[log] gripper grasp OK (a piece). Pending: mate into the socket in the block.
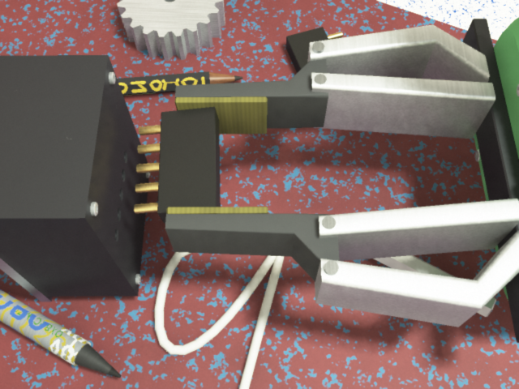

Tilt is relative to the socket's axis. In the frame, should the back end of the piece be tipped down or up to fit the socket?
down
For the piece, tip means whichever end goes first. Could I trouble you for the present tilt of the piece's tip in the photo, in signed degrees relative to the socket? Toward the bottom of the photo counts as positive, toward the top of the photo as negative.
+5°
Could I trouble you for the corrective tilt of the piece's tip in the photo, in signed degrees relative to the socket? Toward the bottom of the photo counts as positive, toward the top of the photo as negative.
-5°
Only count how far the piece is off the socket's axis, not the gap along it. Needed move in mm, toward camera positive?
-3.7 mm
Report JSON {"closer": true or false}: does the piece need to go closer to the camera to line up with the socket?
{"closer": false}
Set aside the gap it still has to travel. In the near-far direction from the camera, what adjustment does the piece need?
Move it farther from the camera.
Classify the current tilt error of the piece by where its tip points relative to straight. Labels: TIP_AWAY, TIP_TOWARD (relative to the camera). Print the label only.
TIP_AWAY
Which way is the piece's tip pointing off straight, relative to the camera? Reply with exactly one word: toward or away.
away
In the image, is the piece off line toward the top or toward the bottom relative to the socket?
Toward the top
